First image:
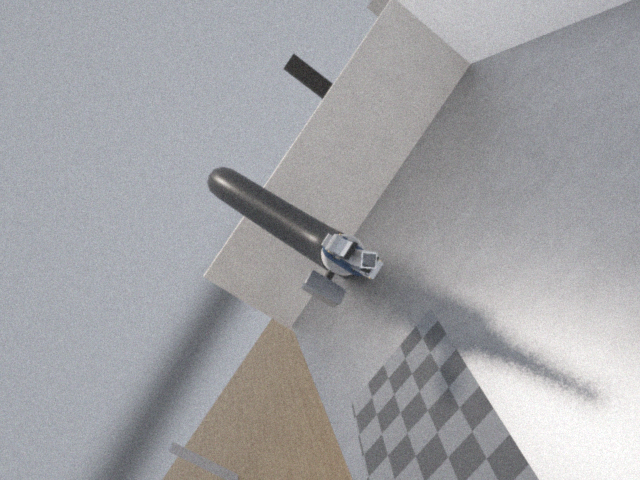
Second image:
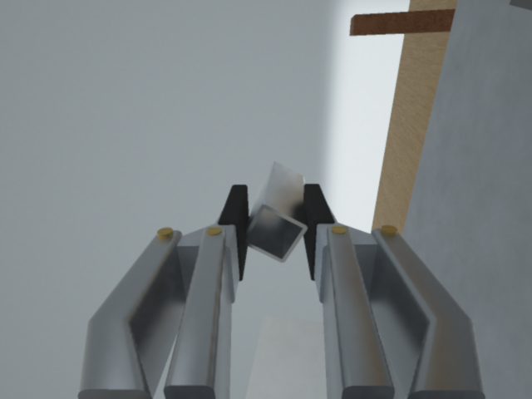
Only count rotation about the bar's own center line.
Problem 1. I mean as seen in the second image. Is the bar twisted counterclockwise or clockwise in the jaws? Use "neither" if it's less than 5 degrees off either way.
clockwise
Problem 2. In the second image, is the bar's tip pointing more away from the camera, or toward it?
away
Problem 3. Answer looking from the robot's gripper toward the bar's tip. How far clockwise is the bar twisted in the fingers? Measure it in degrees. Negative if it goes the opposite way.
29
